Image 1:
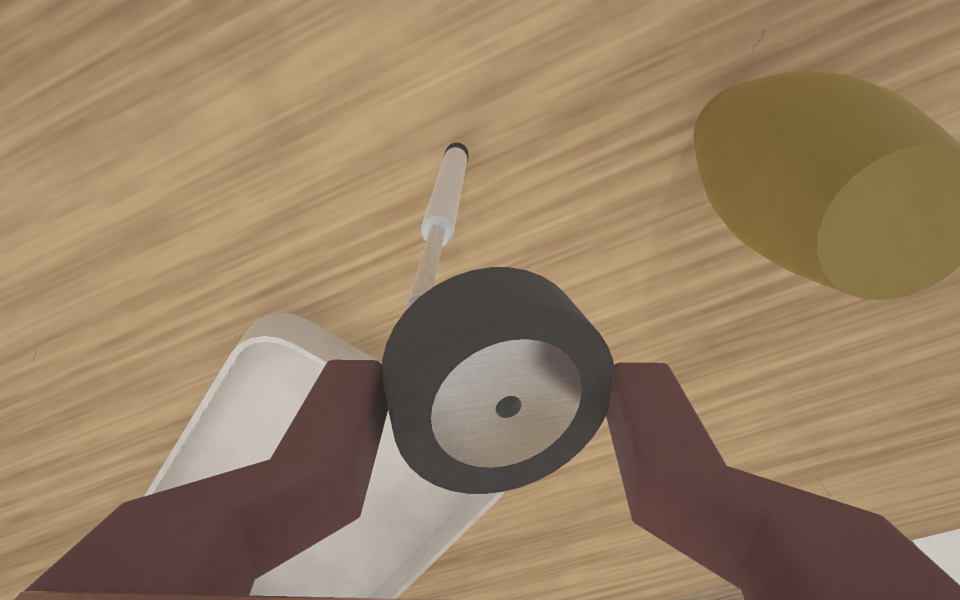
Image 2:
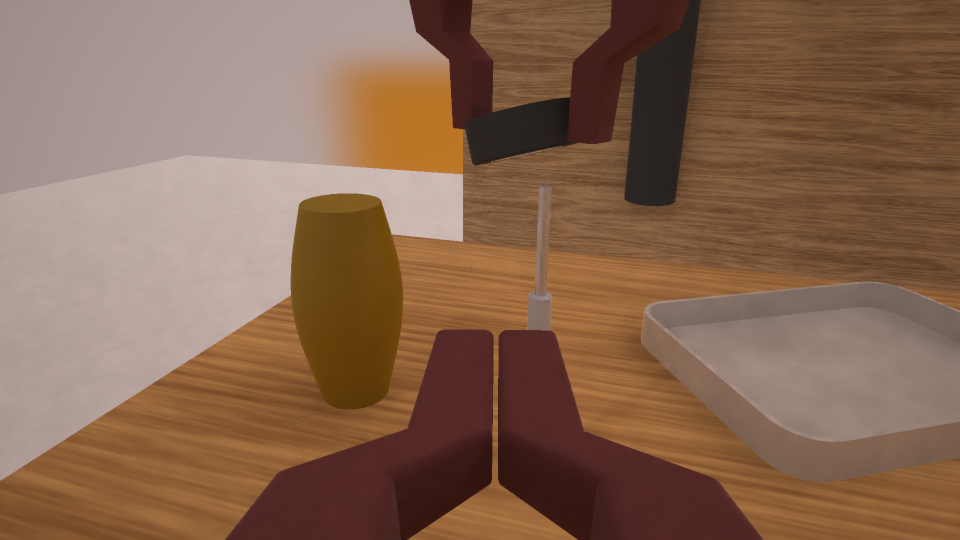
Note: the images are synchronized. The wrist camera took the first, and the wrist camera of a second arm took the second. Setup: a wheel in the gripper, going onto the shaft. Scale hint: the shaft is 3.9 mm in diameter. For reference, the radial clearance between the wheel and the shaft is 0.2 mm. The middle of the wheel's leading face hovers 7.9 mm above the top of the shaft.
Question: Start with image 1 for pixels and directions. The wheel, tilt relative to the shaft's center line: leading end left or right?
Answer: left

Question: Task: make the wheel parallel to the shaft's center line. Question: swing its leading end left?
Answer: no

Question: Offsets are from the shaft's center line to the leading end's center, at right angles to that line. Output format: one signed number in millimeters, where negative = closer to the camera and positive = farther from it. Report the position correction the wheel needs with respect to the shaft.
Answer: -5
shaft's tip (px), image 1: [418, 304]
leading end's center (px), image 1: [484, 359]
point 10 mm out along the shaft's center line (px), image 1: [411, 333]
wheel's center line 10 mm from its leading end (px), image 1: [501, 392]
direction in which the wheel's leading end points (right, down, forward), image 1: [-0.27, -0.46, 0.85]
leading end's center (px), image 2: [526, 154]
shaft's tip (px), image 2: [545, 186]
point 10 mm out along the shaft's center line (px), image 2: [547, 154]
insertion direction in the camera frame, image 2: [-0.01, 0.93, 0.36]
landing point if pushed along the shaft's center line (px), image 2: [526, 178]
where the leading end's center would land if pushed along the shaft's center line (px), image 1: [485, 335]

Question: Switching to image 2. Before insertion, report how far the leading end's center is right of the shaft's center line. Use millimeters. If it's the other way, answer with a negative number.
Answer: -6
